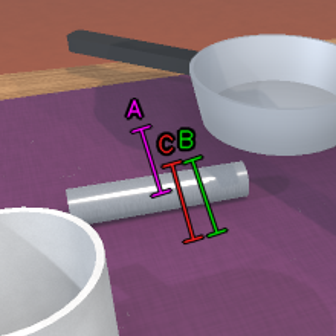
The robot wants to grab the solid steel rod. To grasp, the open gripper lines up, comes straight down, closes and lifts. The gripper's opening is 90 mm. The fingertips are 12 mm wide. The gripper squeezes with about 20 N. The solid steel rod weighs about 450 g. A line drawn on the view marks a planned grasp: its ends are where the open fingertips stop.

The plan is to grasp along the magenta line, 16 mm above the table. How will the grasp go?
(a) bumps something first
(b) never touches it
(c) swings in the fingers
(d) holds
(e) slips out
a
